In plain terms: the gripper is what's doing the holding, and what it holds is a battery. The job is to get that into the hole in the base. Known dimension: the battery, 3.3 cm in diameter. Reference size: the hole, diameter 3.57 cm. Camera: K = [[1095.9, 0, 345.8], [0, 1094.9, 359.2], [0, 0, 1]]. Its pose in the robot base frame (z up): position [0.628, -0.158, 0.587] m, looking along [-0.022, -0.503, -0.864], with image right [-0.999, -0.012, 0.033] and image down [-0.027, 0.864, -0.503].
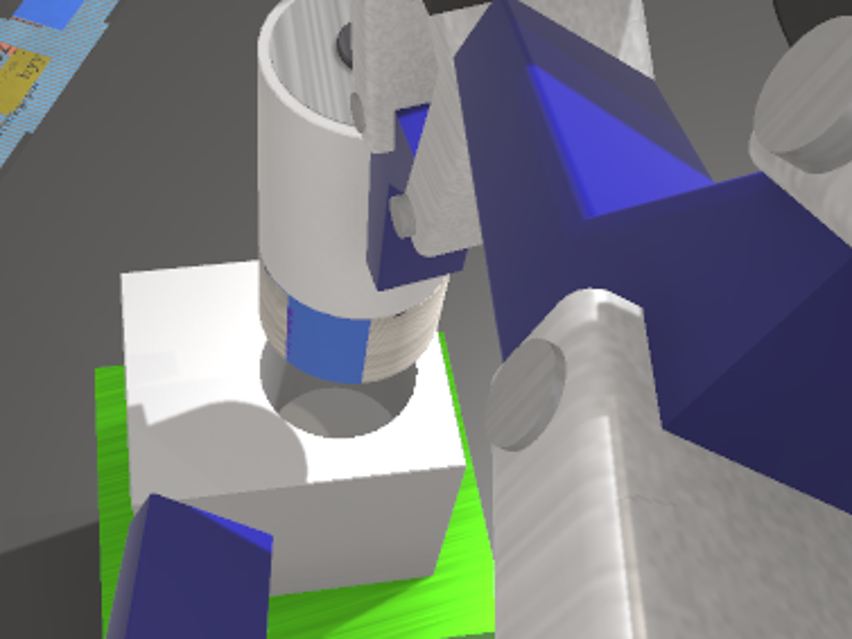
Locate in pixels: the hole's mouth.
(338, 367)
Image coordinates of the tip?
(348, 307)
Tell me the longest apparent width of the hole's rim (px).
158 px
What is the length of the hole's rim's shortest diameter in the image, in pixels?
136 px
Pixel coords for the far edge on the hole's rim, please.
(342, 301)
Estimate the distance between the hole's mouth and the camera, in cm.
24.7 cm
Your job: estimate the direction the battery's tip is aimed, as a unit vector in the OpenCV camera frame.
[-0.06, 0.54, 0.84]
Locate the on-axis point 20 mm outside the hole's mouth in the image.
(341, 320)
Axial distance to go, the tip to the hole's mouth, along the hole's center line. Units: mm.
45.5 mm
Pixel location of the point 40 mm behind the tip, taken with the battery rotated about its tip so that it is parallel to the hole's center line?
(358, 164)
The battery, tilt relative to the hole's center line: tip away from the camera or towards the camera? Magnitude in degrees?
Towards, 2°
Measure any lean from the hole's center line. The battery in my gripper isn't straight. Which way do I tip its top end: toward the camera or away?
Toward the camera.
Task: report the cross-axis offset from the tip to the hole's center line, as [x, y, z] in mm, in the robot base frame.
[0.9, -13.3, 0.0]
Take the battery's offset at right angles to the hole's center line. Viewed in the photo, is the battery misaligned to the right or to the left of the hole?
Right
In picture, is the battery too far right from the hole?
Yes
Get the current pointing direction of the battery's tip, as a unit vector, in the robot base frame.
[0.03, 0.04, -1.00]
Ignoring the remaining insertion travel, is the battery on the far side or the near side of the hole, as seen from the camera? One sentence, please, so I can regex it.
It is on the near side.
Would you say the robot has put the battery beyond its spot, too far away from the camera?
No
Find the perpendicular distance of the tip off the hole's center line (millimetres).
13.4 mm
